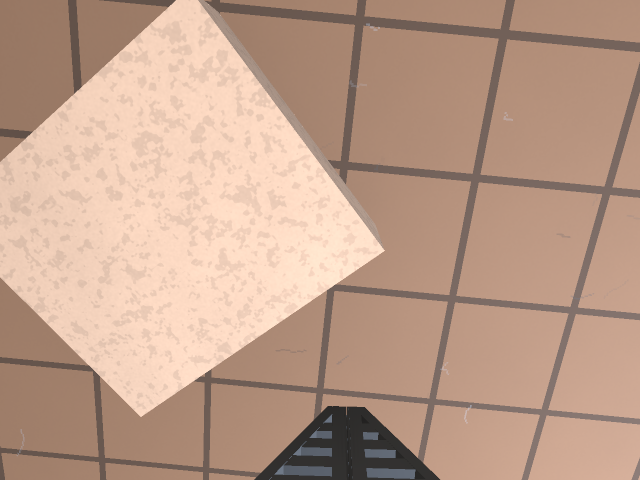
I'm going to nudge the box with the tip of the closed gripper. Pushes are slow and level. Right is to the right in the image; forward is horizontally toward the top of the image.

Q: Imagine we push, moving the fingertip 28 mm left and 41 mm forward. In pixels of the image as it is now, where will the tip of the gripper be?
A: (242, 284)

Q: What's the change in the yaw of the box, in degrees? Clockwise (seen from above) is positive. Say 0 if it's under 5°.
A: 0
